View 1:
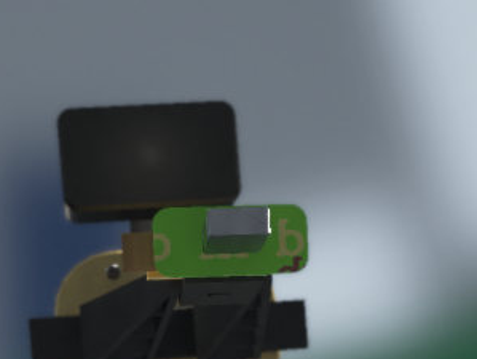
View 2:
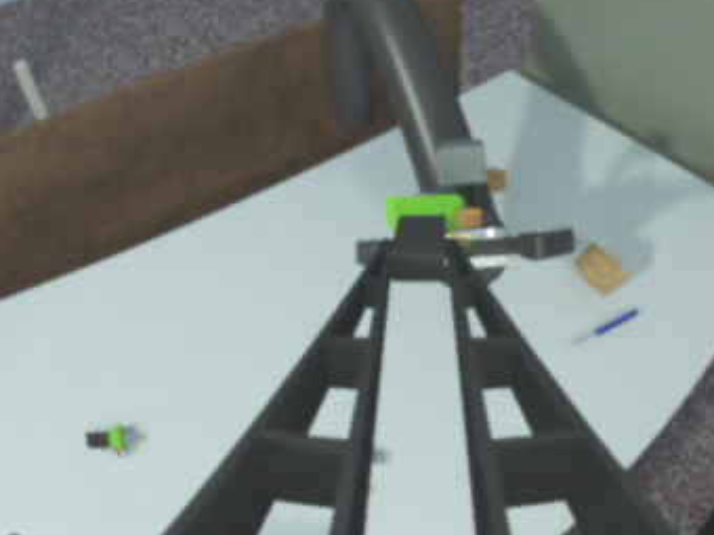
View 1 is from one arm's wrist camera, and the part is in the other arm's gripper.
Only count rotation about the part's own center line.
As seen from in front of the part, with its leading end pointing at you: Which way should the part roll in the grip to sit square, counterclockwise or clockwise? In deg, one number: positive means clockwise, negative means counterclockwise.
-2.4

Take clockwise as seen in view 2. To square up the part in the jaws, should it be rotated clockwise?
Yes
